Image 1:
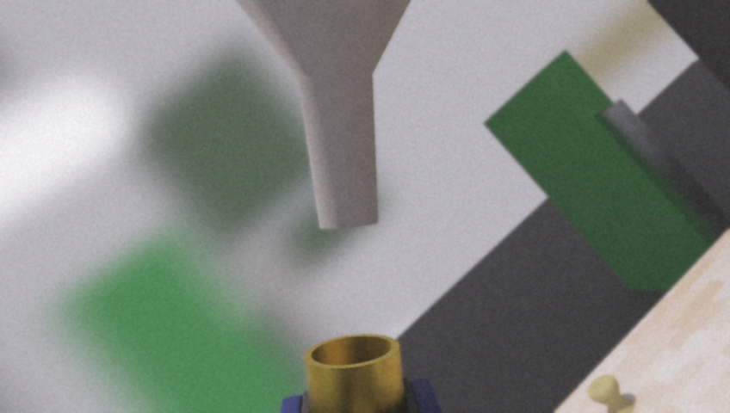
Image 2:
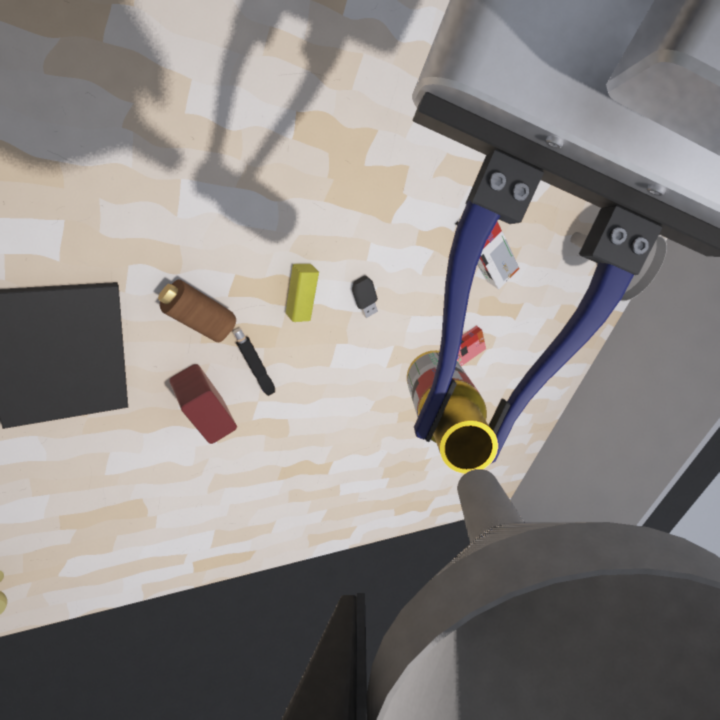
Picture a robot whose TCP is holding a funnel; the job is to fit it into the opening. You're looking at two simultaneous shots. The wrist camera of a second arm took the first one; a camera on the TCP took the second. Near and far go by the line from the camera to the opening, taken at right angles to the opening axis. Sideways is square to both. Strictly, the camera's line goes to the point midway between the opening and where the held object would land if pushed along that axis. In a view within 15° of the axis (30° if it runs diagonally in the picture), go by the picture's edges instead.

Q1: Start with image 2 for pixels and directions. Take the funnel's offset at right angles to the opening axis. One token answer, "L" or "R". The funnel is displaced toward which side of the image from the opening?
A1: L
